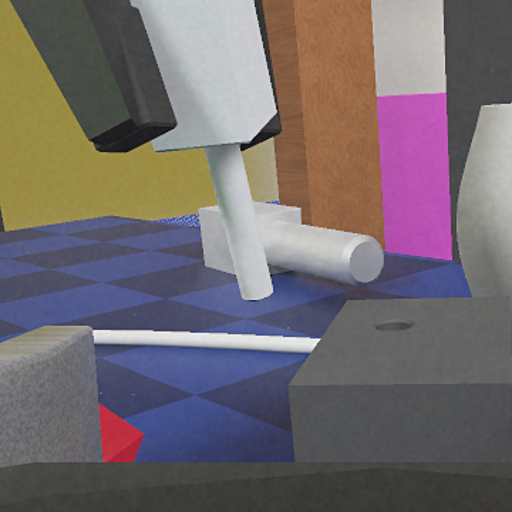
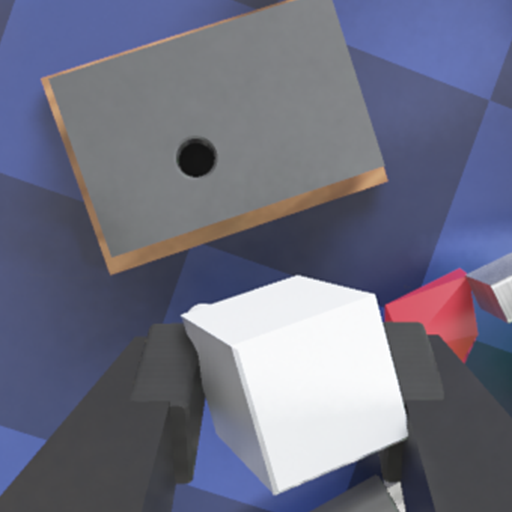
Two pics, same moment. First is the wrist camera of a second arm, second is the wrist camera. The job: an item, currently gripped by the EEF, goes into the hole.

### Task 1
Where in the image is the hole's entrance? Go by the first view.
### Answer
(394, 324)
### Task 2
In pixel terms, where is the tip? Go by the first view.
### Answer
(257, 294)
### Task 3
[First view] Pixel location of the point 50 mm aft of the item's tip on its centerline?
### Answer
(194, 35)
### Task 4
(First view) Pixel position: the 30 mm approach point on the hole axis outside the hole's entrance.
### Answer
(384, 162)
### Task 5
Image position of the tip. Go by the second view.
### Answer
(202, 321)
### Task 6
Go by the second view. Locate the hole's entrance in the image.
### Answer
(195, 157)
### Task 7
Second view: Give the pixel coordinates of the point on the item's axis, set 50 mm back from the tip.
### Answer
(297, 377)
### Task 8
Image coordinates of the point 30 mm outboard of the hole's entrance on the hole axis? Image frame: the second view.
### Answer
(193, 151)
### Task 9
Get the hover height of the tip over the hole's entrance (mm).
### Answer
4.5 mm
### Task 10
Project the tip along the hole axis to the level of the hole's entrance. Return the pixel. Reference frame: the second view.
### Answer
(202, 317)
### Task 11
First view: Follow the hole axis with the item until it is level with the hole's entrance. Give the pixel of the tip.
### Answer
(260, 316)
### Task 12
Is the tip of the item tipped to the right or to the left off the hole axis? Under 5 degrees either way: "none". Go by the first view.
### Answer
Right
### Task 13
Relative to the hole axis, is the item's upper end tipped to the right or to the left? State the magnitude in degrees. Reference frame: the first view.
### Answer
Left, 6 degrees
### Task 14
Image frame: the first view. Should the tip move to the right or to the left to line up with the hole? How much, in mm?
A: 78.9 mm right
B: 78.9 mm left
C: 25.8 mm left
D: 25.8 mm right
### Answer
D
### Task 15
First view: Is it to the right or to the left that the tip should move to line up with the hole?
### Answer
Right
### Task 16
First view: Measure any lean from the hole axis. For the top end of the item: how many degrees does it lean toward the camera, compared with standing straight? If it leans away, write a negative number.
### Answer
+12°
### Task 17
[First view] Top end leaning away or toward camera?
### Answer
toward
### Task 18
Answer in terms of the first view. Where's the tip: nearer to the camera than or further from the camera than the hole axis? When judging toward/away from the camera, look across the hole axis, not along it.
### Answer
Further
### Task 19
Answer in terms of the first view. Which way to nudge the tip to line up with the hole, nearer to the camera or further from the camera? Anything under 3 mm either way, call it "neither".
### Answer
Nearer
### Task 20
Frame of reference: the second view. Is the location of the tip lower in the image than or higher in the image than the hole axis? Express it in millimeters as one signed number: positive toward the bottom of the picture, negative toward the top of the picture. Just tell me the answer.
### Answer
29.4
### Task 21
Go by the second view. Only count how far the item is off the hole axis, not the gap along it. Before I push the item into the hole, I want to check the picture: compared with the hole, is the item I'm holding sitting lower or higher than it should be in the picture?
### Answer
lower
